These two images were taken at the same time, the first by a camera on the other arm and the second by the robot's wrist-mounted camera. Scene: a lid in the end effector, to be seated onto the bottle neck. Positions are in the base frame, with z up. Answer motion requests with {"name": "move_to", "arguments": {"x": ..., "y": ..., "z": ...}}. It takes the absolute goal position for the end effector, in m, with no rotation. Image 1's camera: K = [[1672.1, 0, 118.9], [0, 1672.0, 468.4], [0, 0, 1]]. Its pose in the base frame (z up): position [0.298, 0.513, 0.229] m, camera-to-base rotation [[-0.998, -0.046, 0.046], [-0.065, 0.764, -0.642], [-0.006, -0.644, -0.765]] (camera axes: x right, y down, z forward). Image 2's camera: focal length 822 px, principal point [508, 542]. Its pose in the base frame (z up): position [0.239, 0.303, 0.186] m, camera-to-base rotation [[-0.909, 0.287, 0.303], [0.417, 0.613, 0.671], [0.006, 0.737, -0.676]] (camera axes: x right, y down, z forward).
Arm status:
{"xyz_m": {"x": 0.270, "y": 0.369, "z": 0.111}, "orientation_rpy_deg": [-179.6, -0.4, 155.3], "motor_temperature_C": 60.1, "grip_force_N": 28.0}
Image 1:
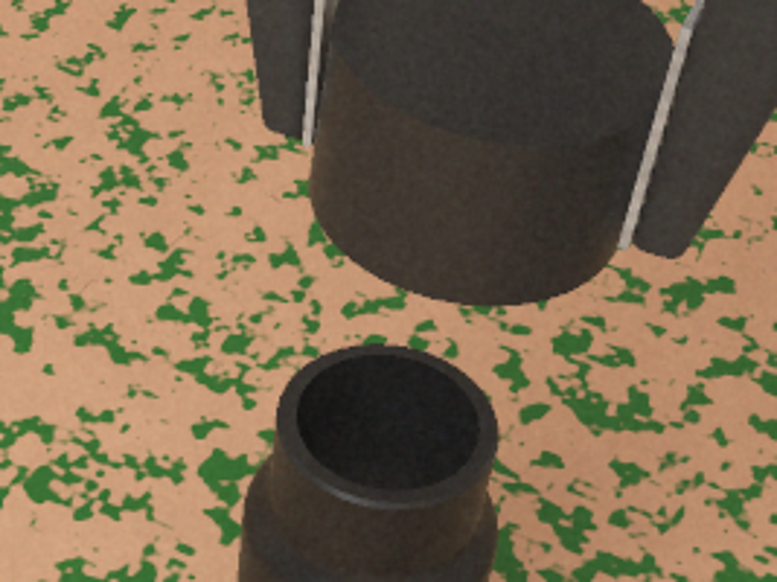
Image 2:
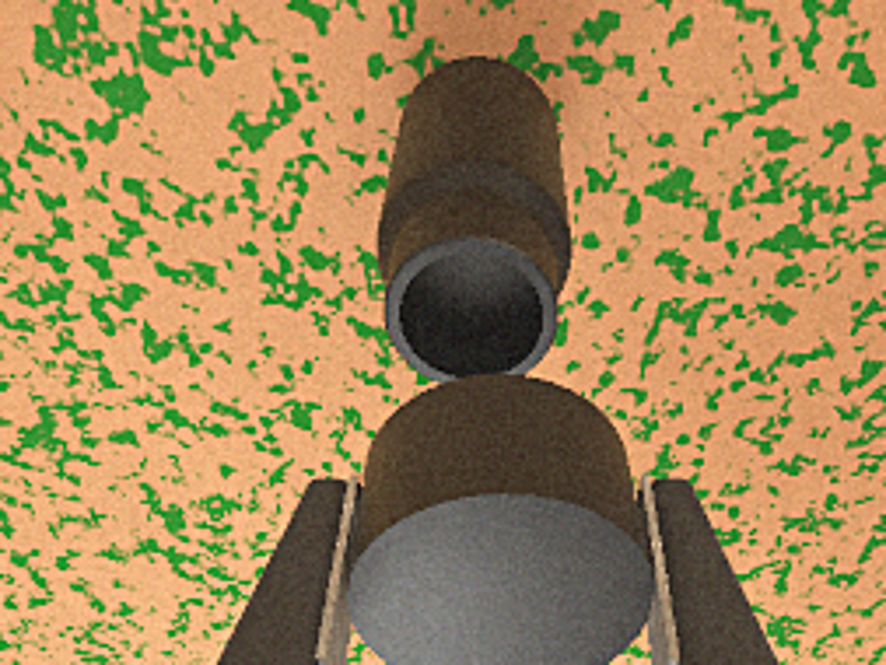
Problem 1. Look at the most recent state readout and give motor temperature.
60.1 C
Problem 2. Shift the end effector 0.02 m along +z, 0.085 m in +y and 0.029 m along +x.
{"name": "move_to", "arguments": {"x": 0.299, "y": 0.454, "z": 0.131}}
